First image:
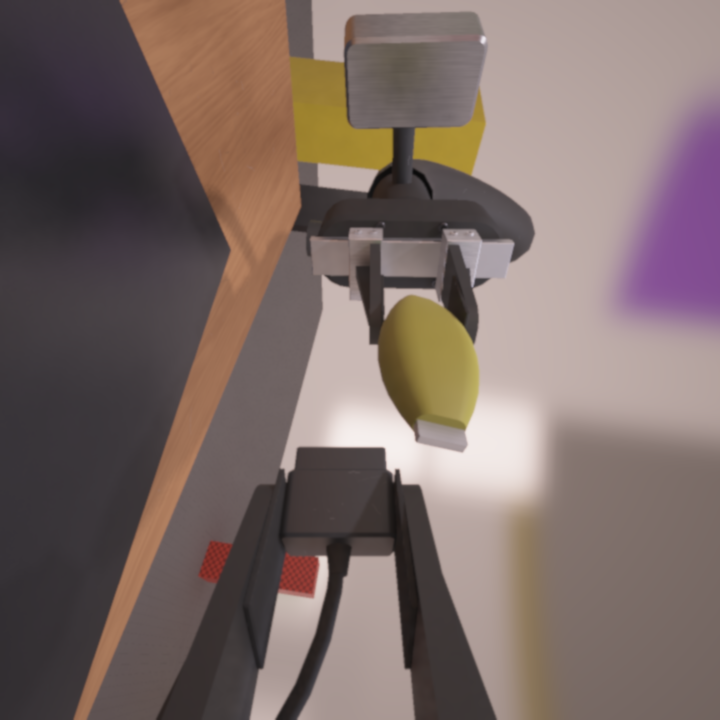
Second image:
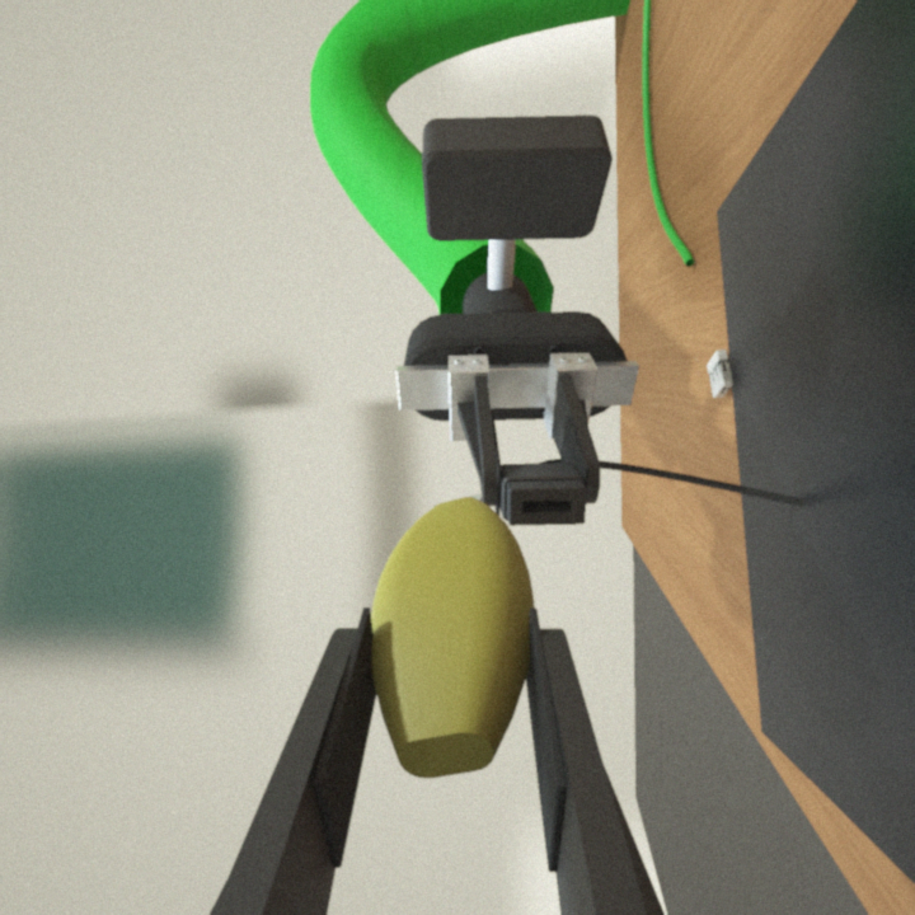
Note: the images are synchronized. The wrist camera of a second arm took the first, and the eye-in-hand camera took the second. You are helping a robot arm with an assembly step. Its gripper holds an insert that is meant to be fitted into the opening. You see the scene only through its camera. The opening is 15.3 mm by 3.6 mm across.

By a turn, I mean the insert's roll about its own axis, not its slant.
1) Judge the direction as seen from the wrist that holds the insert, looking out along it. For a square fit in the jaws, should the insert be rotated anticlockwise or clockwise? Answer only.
clockwise
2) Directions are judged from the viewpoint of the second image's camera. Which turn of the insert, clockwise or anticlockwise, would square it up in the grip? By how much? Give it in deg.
16 deg clockwise
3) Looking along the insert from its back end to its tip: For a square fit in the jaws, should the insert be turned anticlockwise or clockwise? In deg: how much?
16 deg clockwise
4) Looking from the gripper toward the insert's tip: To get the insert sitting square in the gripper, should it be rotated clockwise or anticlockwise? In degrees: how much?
16 deg clockwise
